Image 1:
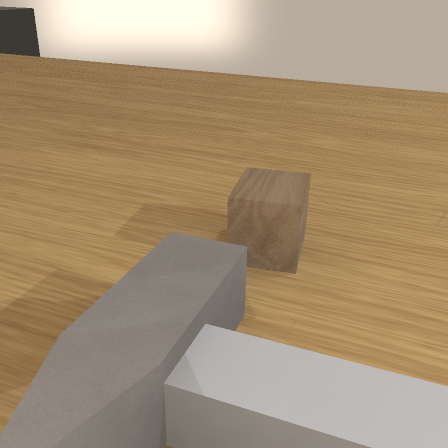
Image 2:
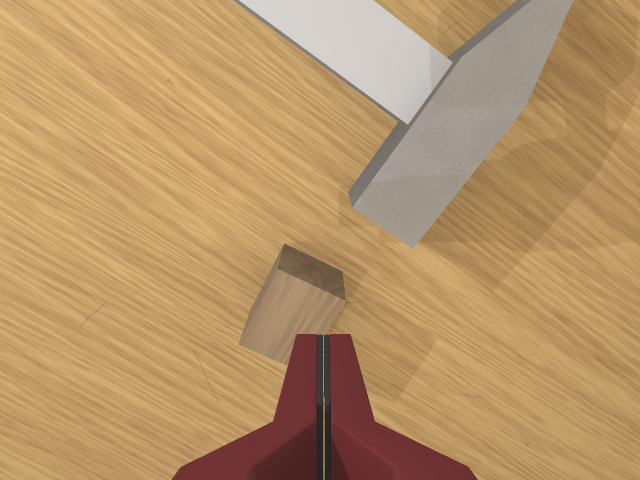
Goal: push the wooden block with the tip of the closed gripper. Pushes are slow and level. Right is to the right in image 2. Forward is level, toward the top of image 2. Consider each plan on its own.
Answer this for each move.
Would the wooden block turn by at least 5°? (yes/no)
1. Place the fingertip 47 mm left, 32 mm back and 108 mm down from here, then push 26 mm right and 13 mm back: yes
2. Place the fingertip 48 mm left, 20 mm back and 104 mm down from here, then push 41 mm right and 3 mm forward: yes
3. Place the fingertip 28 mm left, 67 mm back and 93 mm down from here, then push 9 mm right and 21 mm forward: no
